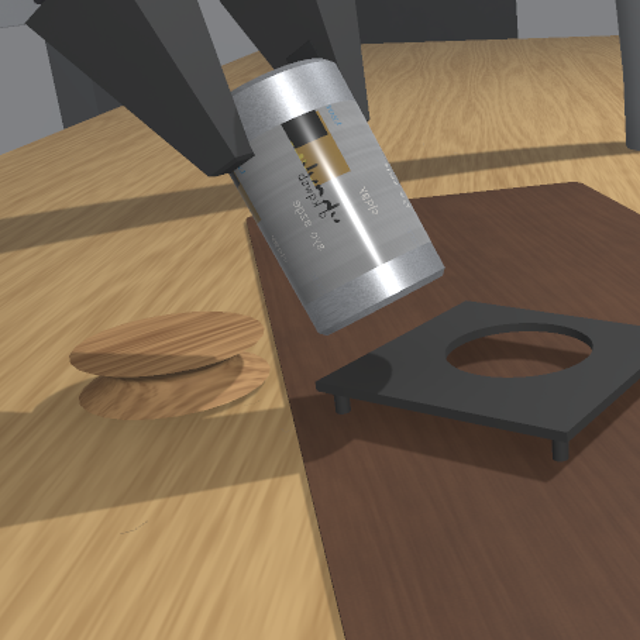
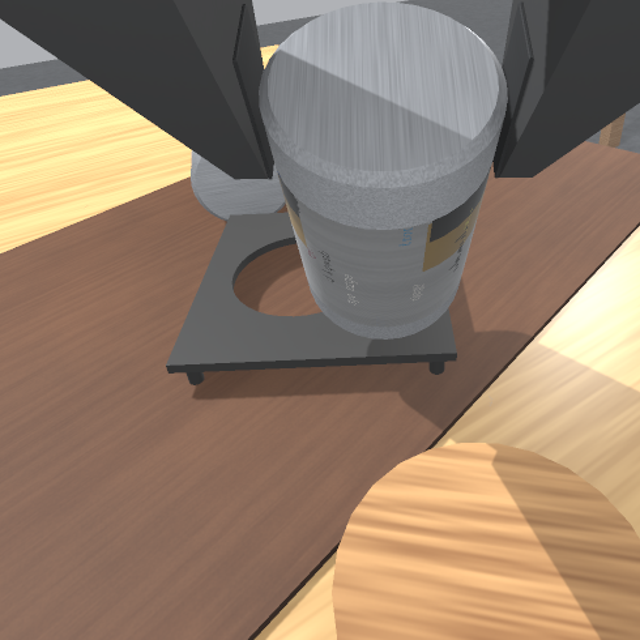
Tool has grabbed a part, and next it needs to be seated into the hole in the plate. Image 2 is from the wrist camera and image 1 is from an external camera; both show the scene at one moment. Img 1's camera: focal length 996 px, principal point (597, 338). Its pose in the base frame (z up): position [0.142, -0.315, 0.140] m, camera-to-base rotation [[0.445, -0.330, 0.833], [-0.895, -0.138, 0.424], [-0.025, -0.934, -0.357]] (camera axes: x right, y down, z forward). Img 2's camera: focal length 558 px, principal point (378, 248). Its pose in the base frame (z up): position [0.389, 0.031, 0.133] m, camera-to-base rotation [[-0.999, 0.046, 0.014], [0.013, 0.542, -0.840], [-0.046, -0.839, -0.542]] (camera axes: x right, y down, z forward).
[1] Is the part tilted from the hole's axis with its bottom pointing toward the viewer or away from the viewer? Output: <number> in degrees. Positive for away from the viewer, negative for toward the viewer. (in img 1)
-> -16
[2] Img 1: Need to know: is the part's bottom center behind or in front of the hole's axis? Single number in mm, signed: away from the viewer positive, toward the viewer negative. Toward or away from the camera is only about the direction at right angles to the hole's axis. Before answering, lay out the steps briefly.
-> Img 1: bottom at (385, 305), hole at (519, 348)
Img 2: bottom at (383, 269), hole at (302, 271)
Let g be the gap along the axis, d the offset away from img 1's camera, and s the offset to the right in img 1
s ≈ -44.1 mm
In img 1 it looks 16.8 mm out along the axis: 0.93 g + 0.36 d + 0.02 s = 16.8
In img 2 it looks 24.7 mm across the axis (right is positive): -0.91 d - 0.42 s = 24.7
Solving: g = 21.6 mm, d = -6.8 mm
So: -6.8
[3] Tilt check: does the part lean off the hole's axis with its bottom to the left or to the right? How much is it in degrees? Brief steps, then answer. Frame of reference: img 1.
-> Bottom at (385, 305)
50 mm back along its center line: (310, 169)
If it were straight, that would be at (369, 155)
The difference has a component of 63.6 px to the left
At about 3.2 px/mm, that's 63.6 / 3.2 = 19.9 mm
Its rear end leans asin(19.9 / 50) = 23° that way, so its bottom points to the right
So: Right, 23°
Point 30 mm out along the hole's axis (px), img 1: (514, 266)
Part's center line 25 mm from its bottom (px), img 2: (383, 227)
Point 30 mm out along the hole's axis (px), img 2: (292, 201)
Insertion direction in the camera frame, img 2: [0.05, 0.84, 0.54]
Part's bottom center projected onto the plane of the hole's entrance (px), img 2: (386, 323)
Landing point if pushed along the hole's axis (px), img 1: (391, 365)
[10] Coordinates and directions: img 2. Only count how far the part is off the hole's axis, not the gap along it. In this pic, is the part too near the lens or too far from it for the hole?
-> Too near
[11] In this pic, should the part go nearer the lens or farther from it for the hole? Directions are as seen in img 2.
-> Farther
